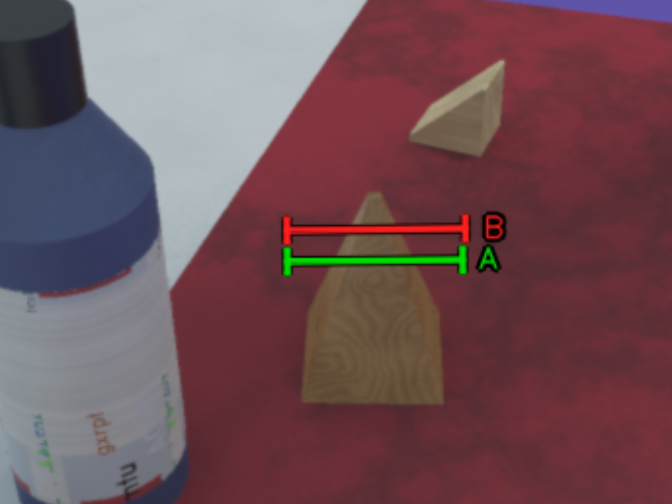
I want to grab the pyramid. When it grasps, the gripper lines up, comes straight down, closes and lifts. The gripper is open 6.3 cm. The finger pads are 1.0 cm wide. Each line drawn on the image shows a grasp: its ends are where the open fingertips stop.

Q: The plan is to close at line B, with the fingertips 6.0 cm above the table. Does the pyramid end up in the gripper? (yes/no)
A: yes
